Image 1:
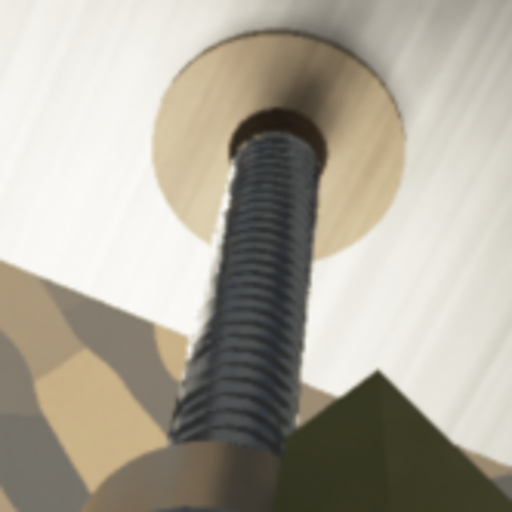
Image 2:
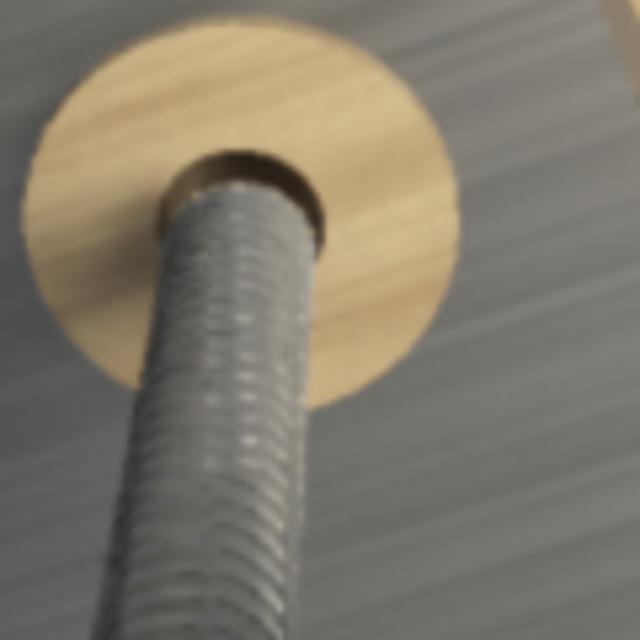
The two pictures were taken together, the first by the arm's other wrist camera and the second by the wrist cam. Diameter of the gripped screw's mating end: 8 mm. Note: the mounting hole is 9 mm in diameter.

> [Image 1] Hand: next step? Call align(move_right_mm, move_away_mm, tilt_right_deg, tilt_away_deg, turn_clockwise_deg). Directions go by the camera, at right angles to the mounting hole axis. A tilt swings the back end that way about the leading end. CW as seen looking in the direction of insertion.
align(-0.2, -0.3, 0, 0, 0)
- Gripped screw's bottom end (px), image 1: (276, 170)
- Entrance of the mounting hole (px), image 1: (277, 153)
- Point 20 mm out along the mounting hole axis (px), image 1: (259, 267)
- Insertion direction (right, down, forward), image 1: [0.01, -0.30, 0.95]
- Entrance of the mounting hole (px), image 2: (241, 226)
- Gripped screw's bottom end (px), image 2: (240, 247)
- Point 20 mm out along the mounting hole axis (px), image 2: (214, 437)
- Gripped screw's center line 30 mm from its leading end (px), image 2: (196, 613)
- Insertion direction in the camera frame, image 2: [0.02, -0.29, 0.96]
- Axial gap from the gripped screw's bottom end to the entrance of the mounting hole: 2.8 mm
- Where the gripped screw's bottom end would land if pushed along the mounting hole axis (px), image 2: (243, 221)
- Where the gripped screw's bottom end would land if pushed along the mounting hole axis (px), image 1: (279, 156)
